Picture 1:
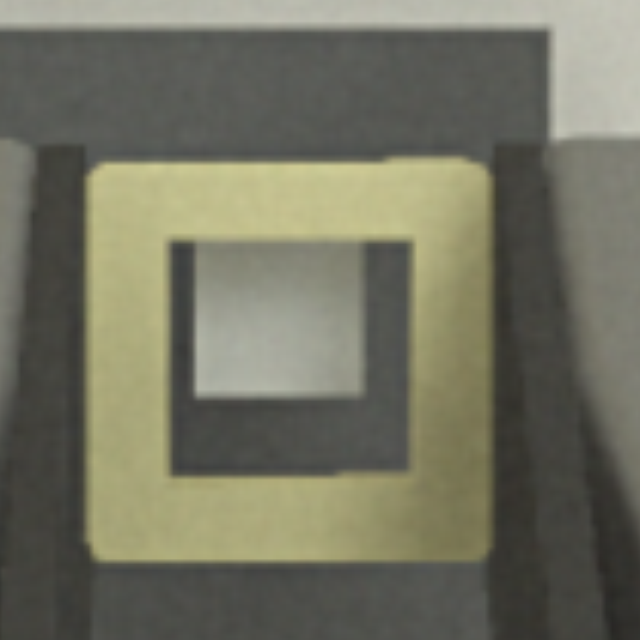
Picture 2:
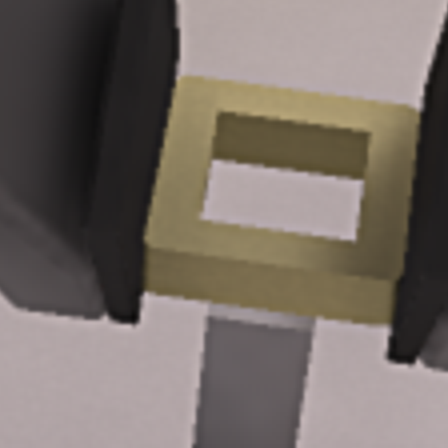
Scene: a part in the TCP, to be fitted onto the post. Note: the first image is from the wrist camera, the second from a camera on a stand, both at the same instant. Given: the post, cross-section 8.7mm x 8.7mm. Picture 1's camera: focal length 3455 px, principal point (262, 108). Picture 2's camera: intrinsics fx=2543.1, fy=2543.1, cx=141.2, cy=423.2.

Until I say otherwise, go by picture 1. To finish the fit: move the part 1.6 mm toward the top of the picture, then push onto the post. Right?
Yes. It's already straight, so go ahead.

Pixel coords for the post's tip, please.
(278, 313)

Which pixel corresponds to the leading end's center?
(288, 354)

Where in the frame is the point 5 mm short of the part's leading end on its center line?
(289, 362)

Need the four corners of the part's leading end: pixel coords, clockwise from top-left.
(93, 162), (482, 160), (484, 547), (94, 548)

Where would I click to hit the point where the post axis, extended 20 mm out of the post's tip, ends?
(283, 337)

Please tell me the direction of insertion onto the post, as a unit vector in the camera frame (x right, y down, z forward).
[0.00, 0.00, 1.00]

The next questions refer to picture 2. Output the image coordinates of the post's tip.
(266, 284)

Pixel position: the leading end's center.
(279, 223)

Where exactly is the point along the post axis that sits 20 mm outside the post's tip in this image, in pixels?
(290, 103)

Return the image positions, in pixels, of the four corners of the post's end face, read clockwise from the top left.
(220, 239), (324, 254), (314, 331), (206, 316)

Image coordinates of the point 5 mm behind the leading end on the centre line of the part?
(285, 177)

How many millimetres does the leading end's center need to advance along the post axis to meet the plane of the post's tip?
8.8 mm

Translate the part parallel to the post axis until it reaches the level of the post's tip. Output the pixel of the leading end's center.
(269, 299)

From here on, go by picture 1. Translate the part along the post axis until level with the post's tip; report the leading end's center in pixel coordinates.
(286, 343)
